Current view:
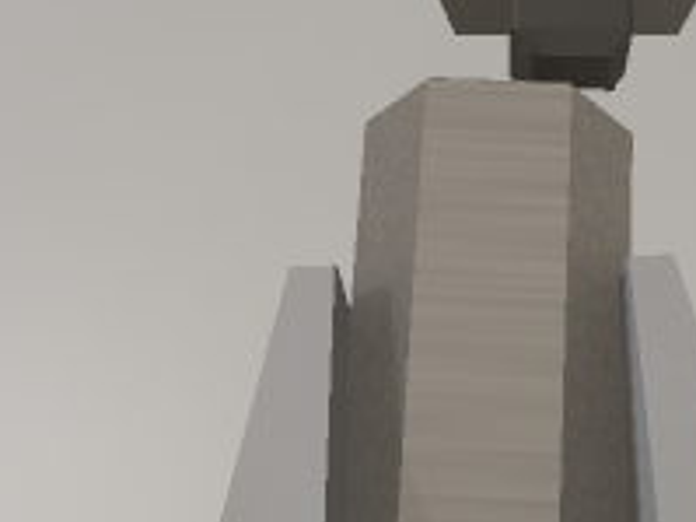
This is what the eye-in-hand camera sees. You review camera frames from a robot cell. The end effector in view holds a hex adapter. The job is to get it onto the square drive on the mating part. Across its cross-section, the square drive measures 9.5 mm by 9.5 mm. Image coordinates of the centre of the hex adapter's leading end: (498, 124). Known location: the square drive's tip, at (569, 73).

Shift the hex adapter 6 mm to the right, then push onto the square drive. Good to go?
Not yet. Tilt the hex adapter's rear end 3 degrees to the right and 3 degrees nearer to the camera, pivoting on its leading end. Then make that move, and slide it straight on.
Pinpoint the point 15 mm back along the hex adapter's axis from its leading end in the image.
(490, 310)
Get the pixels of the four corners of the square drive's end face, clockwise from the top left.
(521, 50), (623, 50), (614, 94), (519, 94)
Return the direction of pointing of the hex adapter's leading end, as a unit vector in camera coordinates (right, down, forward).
[0.05, -0.94, 0.32]
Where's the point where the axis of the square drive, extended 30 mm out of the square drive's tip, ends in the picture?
(577, 449)
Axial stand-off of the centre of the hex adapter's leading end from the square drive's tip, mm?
5 mm
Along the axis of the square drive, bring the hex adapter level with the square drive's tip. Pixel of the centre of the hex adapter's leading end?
(498, 72)
